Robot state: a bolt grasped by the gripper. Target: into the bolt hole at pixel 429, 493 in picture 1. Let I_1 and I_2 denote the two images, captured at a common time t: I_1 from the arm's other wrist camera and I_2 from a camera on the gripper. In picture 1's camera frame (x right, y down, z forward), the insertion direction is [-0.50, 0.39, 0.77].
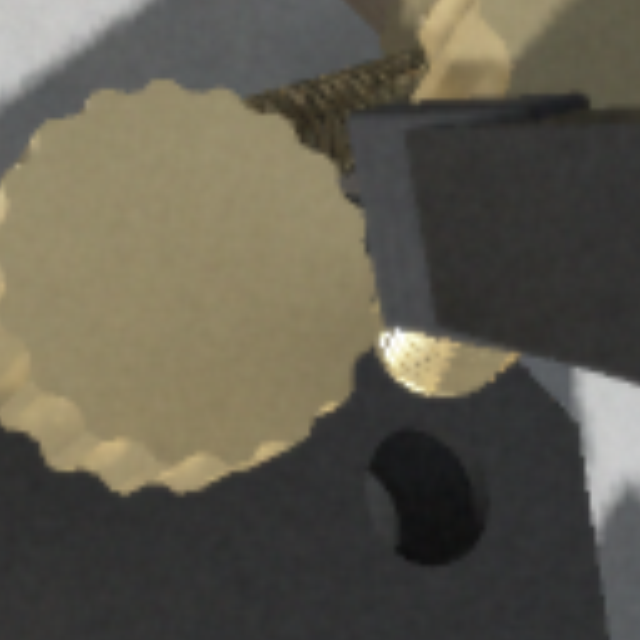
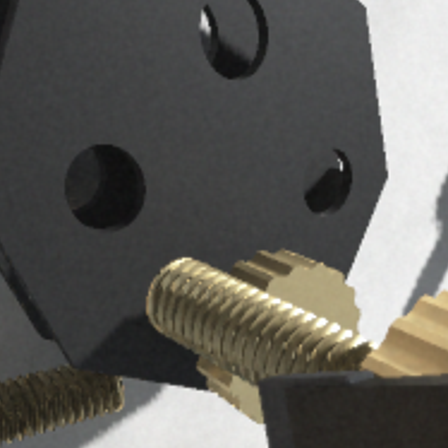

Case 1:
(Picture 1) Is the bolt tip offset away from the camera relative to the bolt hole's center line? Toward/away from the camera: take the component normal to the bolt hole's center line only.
No

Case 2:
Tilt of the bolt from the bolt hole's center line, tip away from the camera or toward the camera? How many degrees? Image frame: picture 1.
11° away

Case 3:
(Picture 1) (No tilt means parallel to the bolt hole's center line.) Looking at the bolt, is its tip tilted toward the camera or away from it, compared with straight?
away

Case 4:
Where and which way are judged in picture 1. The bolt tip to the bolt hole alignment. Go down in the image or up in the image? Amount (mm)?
20.7 mm down
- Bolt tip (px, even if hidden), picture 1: [436, 329]
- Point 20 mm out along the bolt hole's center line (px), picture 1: [499, 467]
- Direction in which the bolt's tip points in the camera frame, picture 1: [-0.31, 0.42, 0.85]
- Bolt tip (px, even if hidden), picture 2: [177, 296]
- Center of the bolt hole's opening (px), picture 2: [106, 189]
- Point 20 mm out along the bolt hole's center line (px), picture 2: [142, 204]
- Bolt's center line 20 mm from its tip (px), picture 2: [234, 325]
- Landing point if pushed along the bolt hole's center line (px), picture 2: [128, 267]
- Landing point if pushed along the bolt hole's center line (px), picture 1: [347, 379]

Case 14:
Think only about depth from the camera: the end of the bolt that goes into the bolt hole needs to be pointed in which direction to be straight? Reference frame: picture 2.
Away from the camera

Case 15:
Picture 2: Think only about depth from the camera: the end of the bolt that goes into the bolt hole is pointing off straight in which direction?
Toward the camera
